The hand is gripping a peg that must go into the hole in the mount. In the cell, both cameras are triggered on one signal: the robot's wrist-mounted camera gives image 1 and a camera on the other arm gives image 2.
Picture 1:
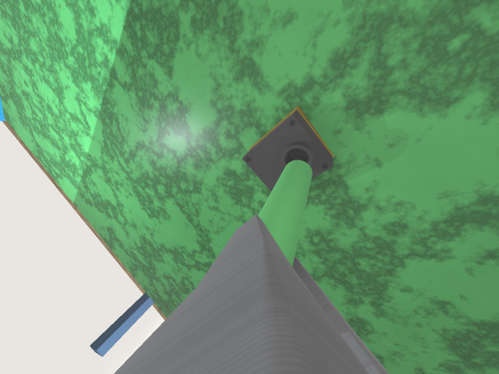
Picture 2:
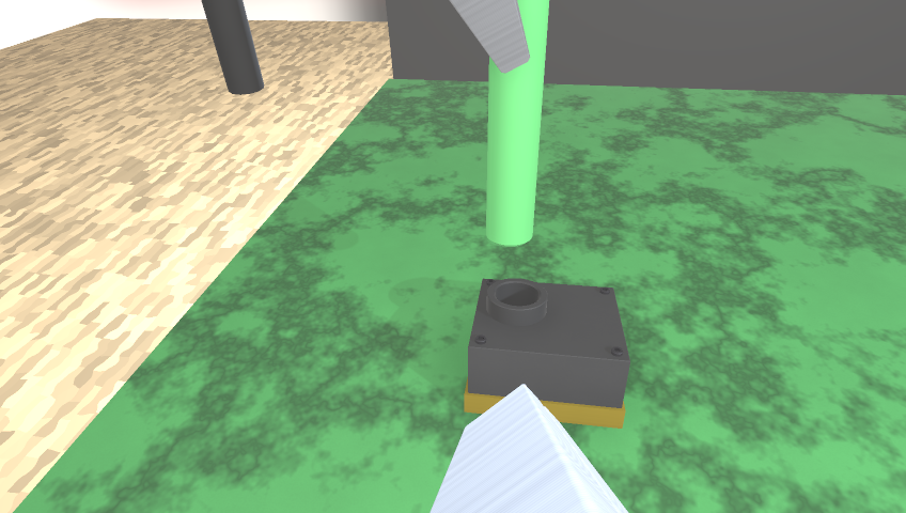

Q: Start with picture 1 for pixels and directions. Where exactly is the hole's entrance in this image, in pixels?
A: (296, 160)
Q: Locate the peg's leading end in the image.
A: (298, 172)
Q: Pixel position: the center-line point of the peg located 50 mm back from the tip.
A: (285, 205)
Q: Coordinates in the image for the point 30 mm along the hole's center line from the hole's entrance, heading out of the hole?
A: (292, 173)
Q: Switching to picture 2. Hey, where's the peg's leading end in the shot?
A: (509, 237)
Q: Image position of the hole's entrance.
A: (517, 292)
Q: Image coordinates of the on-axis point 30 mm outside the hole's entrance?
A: (520, 241)
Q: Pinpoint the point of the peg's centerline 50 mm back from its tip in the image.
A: (513, 140)
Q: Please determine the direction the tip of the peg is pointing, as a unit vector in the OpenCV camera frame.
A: [0.01, 0.86, 0.51]
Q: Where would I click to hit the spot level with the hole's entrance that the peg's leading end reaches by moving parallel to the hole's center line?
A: (506, 291)
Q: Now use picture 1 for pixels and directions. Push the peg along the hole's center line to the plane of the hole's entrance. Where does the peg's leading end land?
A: (301, 157)
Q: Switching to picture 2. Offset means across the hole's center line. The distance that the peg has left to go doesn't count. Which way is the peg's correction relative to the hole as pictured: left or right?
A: Right
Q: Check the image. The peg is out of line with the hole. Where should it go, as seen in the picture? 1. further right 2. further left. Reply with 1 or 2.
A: 1
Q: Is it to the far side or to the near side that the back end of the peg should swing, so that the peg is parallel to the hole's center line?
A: Far side
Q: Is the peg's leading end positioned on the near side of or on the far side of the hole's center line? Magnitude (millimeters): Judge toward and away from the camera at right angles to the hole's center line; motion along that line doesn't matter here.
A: Far side, 1 mm
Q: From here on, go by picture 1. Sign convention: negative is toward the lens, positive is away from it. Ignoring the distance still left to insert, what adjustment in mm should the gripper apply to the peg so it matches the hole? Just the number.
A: 4
